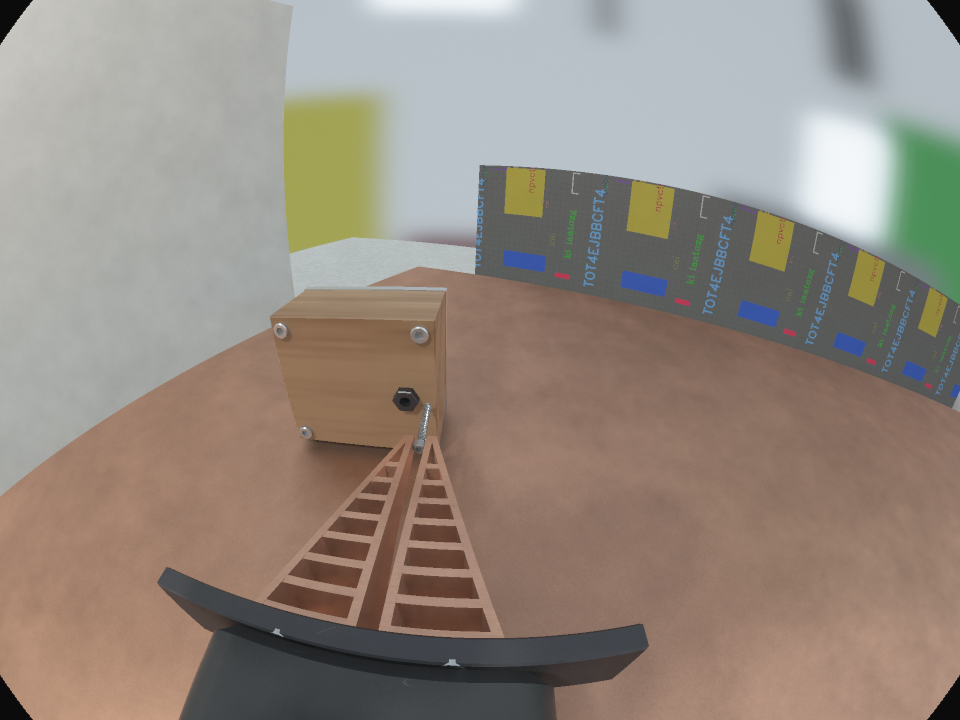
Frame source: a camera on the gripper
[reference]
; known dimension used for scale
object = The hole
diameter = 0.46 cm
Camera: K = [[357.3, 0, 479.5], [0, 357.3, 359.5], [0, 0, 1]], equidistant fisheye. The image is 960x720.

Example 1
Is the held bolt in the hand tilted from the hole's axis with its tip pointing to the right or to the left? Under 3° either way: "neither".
neither
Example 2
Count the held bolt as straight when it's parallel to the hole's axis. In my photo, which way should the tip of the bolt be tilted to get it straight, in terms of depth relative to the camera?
Away from the camera
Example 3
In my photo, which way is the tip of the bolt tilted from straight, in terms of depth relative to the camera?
Toward the camera
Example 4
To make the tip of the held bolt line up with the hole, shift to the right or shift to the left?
left
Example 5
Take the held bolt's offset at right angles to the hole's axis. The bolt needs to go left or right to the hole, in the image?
Left
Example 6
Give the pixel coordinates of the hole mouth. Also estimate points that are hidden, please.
(405, 402)
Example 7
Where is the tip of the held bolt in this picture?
(427, 405)
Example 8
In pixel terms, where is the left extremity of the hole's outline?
(399, 400)
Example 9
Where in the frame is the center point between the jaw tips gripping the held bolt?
(421, 440)
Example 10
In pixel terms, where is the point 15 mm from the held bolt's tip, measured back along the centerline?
(422, 433)
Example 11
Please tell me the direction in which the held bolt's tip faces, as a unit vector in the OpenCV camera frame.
[0.03, -0.57, 0.82]
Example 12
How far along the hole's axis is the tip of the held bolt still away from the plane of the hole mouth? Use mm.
0.3 mm
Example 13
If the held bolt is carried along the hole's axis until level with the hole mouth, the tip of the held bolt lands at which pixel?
(428, 405)
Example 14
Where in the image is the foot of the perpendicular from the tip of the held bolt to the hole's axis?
(404, 402)
